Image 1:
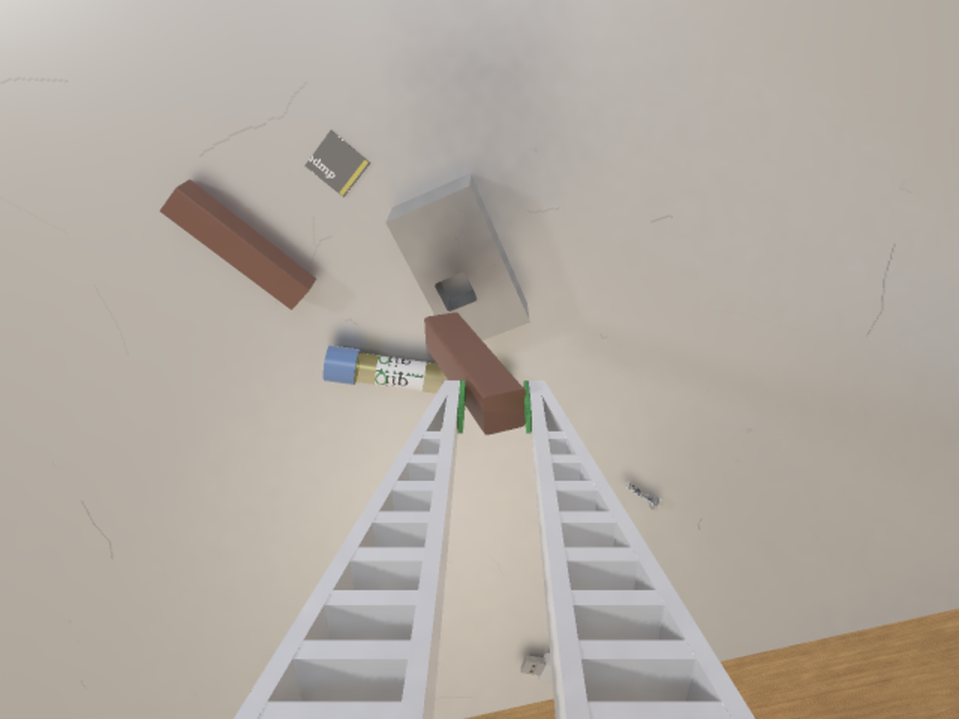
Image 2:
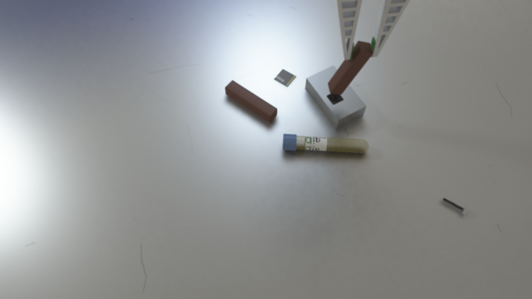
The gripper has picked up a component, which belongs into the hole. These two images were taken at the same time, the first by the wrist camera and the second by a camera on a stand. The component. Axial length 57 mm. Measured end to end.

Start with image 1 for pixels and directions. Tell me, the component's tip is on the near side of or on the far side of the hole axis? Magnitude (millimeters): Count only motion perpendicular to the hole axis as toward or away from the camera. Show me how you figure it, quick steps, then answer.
Image 1: tip at (442,330), hole at (456,292)
Image 2: tip at (334,88), hole at (335,97)
Let g be the gap along the axis, d the offset away from image 1's camera, and s the offset to the right in image 1
s ≈ -3.6 mm
In image 1 it looks 13.8 mm out along the axis: 0.41 g + 0.91 d + 0.02 s = 13.8
In image 2 it looks 8.1 mm out along the axis: 0.59 g - 0.79 d + 0.19 s = 8.1
Solving: g = 22.0 mm, d = 5.3 mm
=> Far side, 5.3 mm
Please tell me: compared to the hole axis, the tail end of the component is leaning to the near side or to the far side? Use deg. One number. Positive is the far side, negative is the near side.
-5
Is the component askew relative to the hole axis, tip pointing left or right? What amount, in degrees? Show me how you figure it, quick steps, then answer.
Tip at (442,330)
50 mm back along its center line: (495,399)
If it were straight, that would be at (432,412)
The difference has a component of 61.2 px right
At about 3.54 px/mm, that's 61.2 / 3.54 = 17.3 mm
Its tail end leans asin(17.3 / 50) = 20° that way, so its tip points left
=> Left, 20°
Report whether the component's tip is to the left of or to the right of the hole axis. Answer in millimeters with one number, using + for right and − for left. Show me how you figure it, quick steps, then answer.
Tip at (442,330), hole at (456,292)
Gap along the axis ≈ 22.2 mm
Pushed straight in, it lands at (445,303)
Its miss has a component of 9.4 px left
Scale that way ≈ 2.63 px/mm
Offset = 9.4 / 2.63 = 3.6 mm
=> -3.6
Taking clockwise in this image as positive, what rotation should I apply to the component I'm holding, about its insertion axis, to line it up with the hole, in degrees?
-23°
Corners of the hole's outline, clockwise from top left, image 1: (433,284), (464,271), (478,300), (448,312)
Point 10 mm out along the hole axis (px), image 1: (455,303)
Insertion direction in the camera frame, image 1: [-0.02, -0.51, 0.86]
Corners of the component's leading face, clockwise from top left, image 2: (327,82), (339,84), (341,94), (330,93)
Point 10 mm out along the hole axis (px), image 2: (336,91)
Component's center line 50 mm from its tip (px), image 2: (361,52)
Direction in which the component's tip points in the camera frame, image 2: [-0.35, 0.52, 0.78]
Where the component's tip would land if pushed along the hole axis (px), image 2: (331,102)
